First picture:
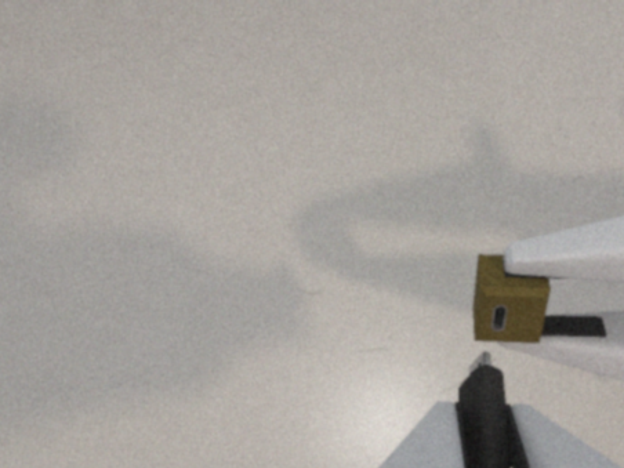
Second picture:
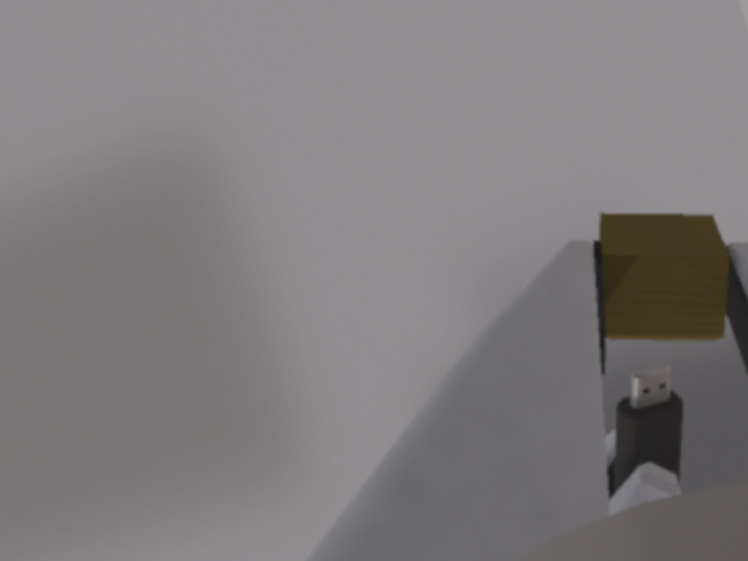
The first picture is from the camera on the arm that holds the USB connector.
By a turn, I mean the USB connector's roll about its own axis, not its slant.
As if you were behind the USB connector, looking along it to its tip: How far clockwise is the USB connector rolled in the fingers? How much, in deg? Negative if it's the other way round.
28

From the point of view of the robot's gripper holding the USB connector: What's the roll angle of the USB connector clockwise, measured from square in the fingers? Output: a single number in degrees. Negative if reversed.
28

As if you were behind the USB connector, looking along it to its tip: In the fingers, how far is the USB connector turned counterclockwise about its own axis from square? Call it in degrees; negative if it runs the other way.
-28
